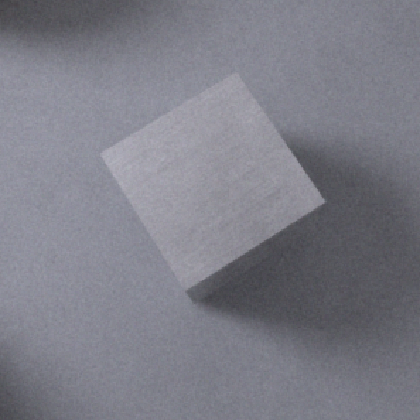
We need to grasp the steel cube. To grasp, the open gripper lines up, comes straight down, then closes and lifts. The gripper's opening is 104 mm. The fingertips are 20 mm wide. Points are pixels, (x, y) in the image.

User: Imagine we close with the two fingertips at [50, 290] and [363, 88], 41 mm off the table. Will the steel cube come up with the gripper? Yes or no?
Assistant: Yes
